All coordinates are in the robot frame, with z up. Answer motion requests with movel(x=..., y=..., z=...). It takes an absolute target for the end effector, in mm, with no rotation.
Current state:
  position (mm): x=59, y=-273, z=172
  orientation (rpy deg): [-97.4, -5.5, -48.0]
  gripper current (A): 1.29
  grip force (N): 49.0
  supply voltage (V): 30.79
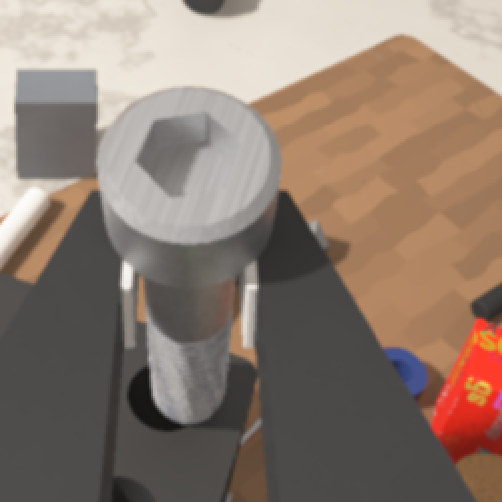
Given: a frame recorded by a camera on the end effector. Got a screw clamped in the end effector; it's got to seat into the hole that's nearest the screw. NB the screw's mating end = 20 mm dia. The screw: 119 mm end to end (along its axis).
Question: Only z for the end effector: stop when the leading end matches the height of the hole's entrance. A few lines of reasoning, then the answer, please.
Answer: Now at x=59, y=-273, z=172
Move by x=0, y=0, z=-4
x: 59 + 0 = 59
y: -273 + 0 = -273
z: 172 - 4 = 168
Answer: movel(x=59, y=-273, z=168)
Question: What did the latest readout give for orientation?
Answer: [-97.4, -5.5, -48.0]
